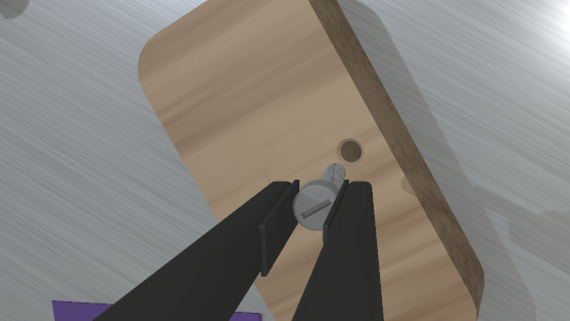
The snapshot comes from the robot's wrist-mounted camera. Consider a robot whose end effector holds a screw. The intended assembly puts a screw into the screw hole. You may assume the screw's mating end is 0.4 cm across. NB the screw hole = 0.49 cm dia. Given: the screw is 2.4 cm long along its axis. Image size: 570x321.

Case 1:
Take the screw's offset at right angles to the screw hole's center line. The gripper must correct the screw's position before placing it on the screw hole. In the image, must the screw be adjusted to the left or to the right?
To the left
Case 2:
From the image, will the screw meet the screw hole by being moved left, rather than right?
Yes
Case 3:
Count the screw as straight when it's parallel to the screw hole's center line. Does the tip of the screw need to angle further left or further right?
Further right
